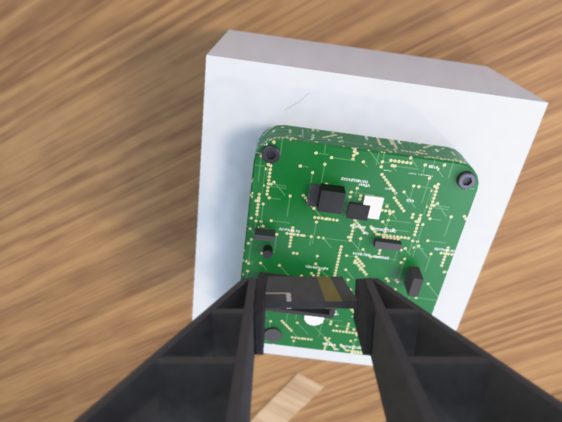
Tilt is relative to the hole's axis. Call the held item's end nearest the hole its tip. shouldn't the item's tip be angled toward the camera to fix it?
yes

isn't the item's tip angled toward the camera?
no

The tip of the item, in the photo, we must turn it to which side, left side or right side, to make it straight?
right

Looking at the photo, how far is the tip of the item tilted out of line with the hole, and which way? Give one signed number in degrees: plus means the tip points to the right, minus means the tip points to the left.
-2.2°

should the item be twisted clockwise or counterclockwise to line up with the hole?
clockwise

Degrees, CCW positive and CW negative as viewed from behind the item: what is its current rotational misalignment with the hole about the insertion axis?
7.8°

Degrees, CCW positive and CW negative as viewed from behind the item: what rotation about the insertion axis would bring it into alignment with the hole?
-7.8°

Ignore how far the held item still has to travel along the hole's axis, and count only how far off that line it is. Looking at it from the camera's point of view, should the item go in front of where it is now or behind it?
behind

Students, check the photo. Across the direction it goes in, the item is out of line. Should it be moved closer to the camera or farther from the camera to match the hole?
Farther

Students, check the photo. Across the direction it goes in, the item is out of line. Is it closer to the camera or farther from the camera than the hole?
Closer

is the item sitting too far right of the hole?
yes
